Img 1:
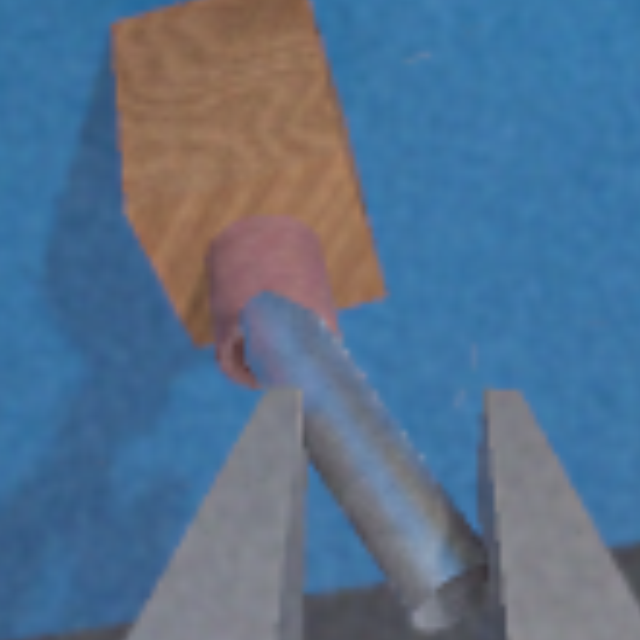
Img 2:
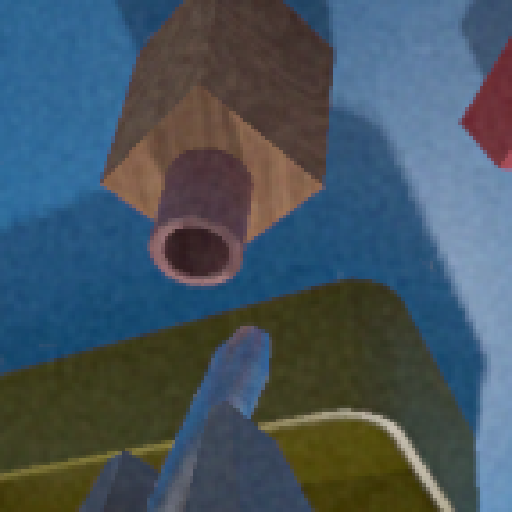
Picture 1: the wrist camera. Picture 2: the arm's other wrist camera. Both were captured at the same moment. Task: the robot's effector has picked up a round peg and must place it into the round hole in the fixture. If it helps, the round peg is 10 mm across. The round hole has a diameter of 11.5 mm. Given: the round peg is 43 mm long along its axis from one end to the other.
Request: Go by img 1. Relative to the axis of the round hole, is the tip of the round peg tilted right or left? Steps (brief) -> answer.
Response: Tip at [262, 308]
30 mm back along its center line: [391, 498]
If it were straight, that would be at [296, 526]
The difference has a component of 99.1 px right
At about 9.81 px/mm, that's 99.1 / 9.81 = 10.1 mm
Its rear end leans asin(10.1 / 30) = 20° that way, so its tip points left
So: Left
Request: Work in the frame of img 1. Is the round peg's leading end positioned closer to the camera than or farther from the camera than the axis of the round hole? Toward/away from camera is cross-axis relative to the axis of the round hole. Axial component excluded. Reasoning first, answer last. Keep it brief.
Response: Img 1: tip at [262, 308], round hole at [279, 353]
Img 2: tip at [255, 334], round hole at [195, 254]
Let g be the gap along the axis, d the offset away from img 1's camera, and s the offset to the right in img 1
s ≈ -1.2 mm
In img 1 it looks -5.4 mm out along the axis: 0.77 g + 0.64 d = -5.4
In img 2 it looks 11.5 mm out along the axis: 0.72 g - 0.46 d + 0.52 s = 11.5
Solving: g = 6.5 mm, d = -16.2 mm
So: Closer
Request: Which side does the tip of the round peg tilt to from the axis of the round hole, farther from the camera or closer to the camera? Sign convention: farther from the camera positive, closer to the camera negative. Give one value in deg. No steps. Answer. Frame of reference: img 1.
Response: -1
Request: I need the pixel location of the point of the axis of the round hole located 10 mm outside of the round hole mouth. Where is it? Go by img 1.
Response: [289, 414]
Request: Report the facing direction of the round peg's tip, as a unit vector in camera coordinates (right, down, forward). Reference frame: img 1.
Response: [-0.49, -0.69, 0.54]
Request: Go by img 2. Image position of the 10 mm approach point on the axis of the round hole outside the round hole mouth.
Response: [187, 299]
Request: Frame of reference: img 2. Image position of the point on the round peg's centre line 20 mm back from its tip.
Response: [210, 433]
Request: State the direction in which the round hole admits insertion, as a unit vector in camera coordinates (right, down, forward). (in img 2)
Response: [0.15, -0.84, 0.52]
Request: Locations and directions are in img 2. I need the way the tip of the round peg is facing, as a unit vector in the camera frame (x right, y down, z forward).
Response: [0.40, -0.87, 0.29]
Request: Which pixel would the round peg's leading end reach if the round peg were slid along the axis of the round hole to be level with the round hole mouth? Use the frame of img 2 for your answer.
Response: [258, 306]
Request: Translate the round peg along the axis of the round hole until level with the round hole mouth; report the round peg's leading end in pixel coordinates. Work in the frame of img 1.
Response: [255, 267]
